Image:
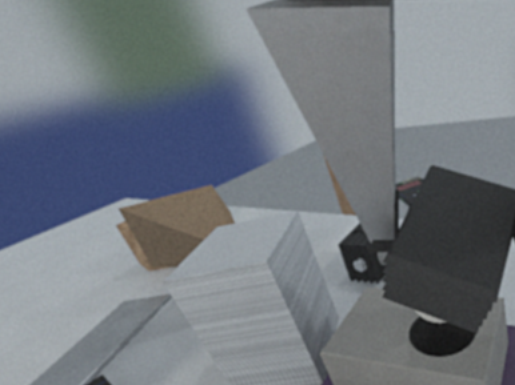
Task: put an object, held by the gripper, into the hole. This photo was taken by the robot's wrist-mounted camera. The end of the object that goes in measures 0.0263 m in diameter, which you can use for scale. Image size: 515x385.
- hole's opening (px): (441, 330)
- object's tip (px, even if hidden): (437, 296)
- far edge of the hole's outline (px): (437, 309)
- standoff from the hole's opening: 15 mm
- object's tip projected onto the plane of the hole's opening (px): (442, 320)
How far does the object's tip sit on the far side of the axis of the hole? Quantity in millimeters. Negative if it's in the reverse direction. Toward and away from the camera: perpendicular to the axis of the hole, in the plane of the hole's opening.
6
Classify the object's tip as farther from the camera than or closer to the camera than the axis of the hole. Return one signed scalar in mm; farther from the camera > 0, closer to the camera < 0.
6
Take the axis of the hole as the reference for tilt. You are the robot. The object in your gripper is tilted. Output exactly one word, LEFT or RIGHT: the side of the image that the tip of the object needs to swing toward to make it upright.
RIGHT
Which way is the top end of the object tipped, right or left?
It's tipped right.
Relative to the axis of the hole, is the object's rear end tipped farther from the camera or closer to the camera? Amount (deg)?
27° closer
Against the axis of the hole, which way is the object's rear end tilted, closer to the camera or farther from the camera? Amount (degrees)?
27° closer
